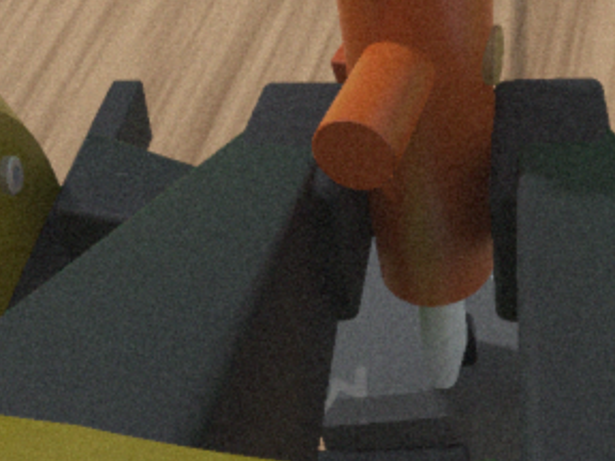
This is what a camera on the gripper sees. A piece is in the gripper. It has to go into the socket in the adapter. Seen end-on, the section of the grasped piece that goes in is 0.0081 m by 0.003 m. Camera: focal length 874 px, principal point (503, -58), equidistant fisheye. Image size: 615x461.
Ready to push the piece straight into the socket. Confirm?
Not yet. Tilt the piece's tail end 3° away from the viewer, pivoting on its tip. Roll it 18° anticlockwise, as seen from its tail end. Move the piece 1.6 mm to the right and 3.5 mm away from the viewer. Then guide it straight in.
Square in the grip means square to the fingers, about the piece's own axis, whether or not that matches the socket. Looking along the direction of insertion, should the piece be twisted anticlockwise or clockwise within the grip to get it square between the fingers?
anticlockwise
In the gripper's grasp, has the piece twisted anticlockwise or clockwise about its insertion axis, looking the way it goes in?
Clockwise
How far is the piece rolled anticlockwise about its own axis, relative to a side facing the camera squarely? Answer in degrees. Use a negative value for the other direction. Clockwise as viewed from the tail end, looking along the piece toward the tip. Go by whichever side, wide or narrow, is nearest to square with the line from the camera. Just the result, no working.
-16
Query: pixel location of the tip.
(447, 360)
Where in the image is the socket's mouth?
(460, 338)
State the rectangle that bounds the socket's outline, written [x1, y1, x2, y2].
[442, 310, 479, 367]
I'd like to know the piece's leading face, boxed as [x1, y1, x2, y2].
[427, 332, 466, 388]
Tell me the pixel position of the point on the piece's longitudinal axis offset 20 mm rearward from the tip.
(433, 214)
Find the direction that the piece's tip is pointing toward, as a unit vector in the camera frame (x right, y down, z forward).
[0.02, 0.92, 0.39]
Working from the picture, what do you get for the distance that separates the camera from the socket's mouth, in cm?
9.4 cm
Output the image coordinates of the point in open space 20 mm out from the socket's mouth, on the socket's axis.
(447, 188)
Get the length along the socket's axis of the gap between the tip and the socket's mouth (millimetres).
0.5
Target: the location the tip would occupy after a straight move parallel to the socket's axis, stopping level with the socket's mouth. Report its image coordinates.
(447, 363)
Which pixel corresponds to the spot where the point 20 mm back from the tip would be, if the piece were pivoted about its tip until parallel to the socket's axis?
(431, 208)
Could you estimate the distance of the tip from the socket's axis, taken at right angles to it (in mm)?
3.8
